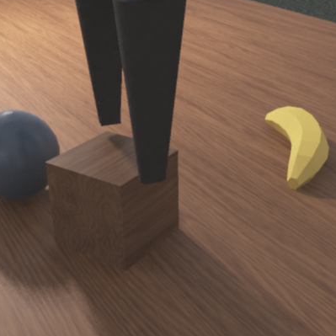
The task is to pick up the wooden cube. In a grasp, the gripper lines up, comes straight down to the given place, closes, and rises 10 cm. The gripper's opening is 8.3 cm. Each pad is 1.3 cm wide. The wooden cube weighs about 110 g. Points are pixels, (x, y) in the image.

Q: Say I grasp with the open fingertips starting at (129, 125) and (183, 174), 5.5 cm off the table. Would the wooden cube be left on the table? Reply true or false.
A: true
